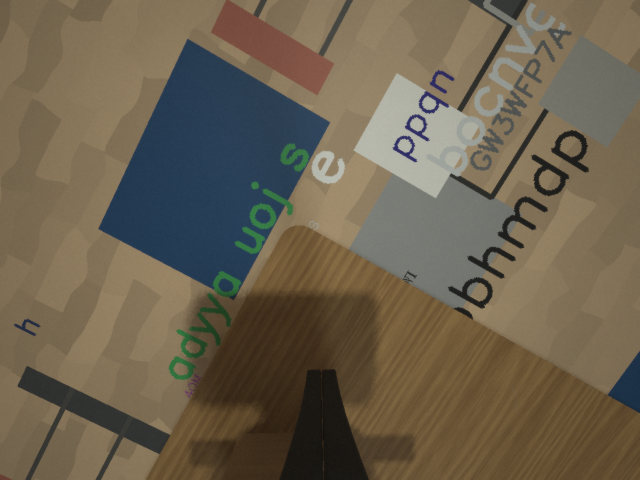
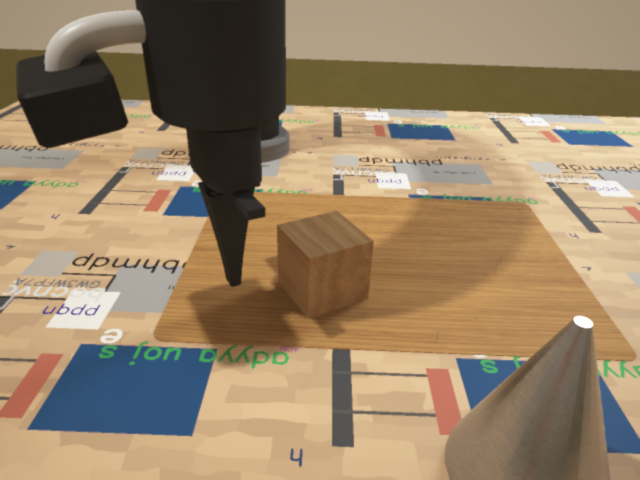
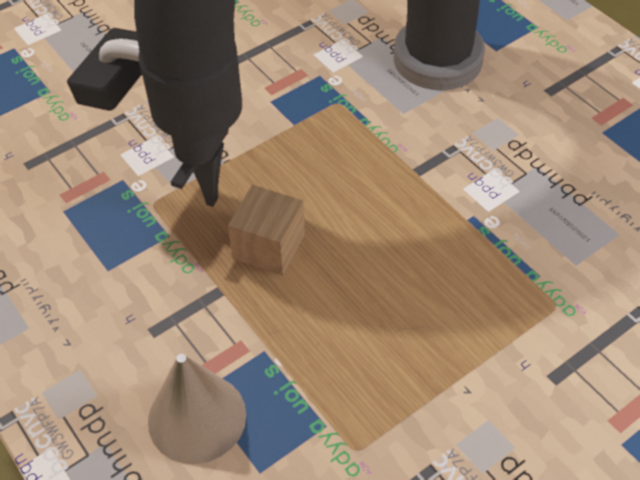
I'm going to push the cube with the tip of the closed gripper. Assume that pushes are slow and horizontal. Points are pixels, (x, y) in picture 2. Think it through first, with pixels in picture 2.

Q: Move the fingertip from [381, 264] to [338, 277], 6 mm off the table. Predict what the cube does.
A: Center of mass: [323, 262]
The line of the push goes through the center of mass.
That leaves almost no lever to turn it.
Answer: It slides along with almost no turn.
